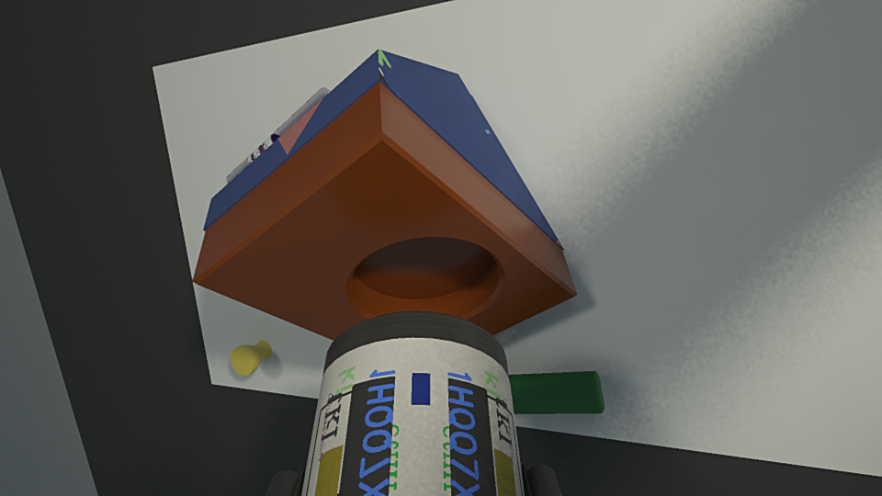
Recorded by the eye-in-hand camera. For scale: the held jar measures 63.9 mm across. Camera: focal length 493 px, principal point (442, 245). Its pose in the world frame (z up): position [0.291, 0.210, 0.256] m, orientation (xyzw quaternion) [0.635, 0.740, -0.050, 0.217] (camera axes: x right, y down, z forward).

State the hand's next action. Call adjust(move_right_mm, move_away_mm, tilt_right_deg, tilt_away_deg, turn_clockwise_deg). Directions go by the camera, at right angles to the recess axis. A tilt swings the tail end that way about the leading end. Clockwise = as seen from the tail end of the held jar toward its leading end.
adjust(6.6, 18.3, 5, 6, 0)
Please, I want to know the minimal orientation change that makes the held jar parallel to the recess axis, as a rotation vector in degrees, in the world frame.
[-5, 6, 0]
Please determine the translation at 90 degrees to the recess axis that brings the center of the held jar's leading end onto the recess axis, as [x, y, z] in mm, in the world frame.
[13.7, 3.3, -13.5]
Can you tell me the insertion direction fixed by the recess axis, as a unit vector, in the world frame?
[-0.56, -0.47, -0.68]
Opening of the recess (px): (426, 288)
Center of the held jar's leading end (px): (416, 362)
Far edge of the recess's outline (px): (429, 326)
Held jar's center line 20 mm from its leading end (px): (415, 415)
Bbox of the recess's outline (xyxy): [350, 240, 500, 327]
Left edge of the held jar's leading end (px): (333, 365)
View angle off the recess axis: 55 degrees
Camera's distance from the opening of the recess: 22.0 cm
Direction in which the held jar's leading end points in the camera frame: [-0.02, -0.70, 0.72]
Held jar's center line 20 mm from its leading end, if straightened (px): (421, 418)
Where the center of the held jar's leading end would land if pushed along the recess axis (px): (408, 265)
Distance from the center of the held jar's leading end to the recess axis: 19.5 mm
